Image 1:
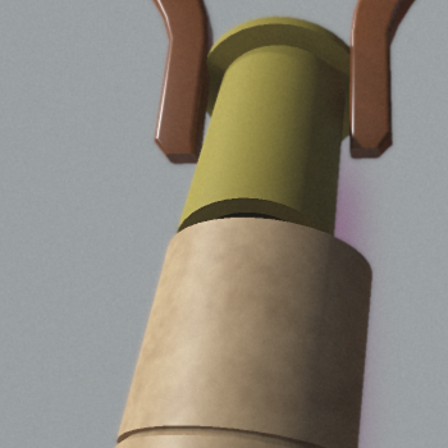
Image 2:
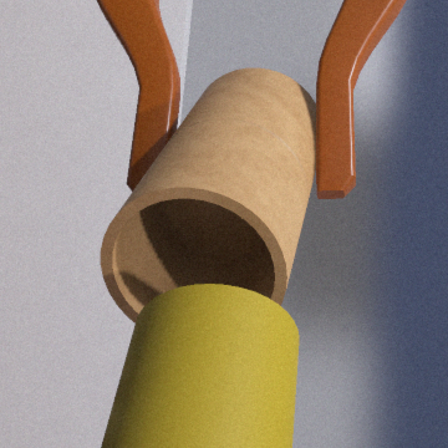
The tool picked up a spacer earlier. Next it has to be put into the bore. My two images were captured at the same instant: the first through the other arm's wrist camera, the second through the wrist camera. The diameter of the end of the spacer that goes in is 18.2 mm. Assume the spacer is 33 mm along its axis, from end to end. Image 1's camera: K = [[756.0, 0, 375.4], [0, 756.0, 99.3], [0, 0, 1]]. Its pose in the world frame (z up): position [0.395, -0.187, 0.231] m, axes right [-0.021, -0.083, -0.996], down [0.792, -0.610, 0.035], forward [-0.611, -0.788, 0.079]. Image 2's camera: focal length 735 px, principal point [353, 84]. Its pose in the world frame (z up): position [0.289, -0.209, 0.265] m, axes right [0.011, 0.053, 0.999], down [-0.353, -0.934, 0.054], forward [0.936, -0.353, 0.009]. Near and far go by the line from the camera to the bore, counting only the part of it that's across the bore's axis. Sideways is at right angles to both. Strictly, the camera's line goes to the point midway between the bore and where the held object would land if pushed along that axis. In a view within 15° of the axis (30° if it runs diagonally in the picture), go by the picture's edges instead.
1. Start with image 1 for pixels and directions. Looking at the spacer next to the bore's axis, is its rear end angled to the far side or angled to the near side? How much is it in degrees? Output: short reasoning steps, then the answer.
Tip at [253, 254]
30 mm back along its center line: [282, 97]
If it were straight, that would be at [291, 57]
The difference has a component of 35.4 px to the far side
At about 4.3 px/mm, that's 35.4 / 4.3 = 8.2 mm
Its rear end leans asin(8.2 / 30) = 16° that way, so its tip points to the near side
=> 16° to the far side

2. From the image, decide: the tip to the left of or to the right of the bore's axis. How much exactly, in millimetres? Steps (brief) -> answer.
Tip at [253, 254], bore at [270, 267]
Gap along the axis ≈ 4.0 mm
Pushed straight in, it lands at [247, 287]
Its miss has a component of 19.3 px left
Scale that way ≈ 9.26 px/mm
Offset = 19.3 / 9.26 = 2.1 mm
=> 2.1 mm left

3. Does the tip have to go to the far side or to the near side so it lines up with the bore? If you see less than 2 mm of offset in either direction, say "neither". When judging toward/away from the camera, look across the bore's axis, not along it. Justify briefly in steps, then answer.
Image 1: tip at [253, 254], bore at [270, 267]
Image 2: tip at [217, 336], bore at [193, 271]
Let g be the gap along the axis, d the offset away from image 1's camera, and s the offset to the right in image 1
s ≈ -2.1 mm
In image 1 it looks 1.1 mm out along the axis: 0.91 g - 0.41 d - 0.01 s = 1.1
In image 2 it looks 5.4 mm out along the axis: 0.61 g + 0.62 d + 0.48 s = 5.4
Solving: g = 4.0 mm, d = 6.4 mm
=> near side

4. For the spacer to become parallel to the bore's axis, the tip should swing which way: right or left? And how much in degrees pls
0°

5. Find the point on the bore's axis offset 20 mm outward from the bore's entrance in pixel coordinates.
[297, 115]

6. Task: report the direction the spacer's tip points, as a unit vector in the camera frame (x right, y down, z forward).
[-0.01, 0.60, -0.80]

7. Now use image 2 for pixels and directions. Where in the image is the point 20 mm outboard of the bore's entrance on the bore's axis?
[132, 403]

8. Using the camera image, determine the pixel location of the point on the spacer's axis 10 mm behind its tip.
[203, 422]

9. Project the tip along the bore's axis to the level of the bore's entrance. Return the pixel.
[226, 313]

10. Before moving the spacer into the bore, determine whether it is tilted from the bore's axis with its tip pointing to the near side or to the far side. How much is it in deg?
13° to the near side

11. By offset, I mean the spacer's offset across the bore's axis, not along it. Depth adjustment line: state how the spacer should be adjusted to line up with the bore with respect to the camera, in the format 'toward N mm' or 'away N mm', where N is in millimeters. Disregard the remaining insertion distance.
toward 4.0 mm

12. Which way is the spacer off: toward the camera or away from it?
Away from the camera, 4.0 mm.
